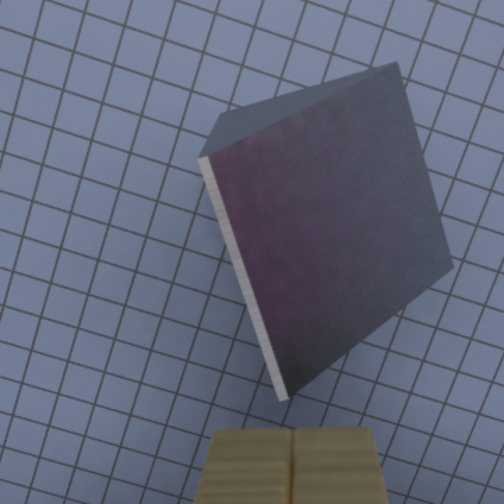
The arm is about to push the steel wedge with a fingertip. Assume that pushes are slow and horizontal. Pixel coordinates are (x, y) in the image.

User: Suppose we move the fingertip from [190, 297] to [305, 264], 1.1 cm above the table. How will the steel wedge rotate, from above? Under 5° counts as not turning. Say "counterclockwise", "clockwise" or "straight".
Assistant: counterclockwise

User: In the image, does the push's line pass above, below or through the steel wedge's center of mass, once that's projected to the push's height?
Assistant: Below it

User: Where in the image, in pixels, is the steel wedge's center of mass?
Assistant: [314, 217]

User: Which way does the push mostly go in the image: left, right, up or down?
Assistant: right
